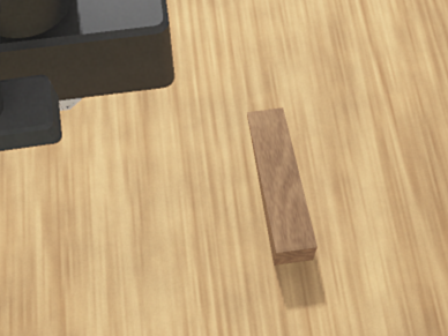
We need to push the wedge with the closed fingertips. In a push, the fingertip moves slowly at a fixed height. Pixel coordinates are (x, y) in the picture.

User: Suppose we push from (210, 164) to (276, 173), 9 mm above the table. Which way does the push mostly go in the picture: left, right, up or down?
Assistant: right

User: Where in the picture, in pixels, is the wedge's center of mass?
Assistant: (283, 199)

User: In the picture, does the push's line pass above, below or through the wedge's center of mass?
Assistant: Above it

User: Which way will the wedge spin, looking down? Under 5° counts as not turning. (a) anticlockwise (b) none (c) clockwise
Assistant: c
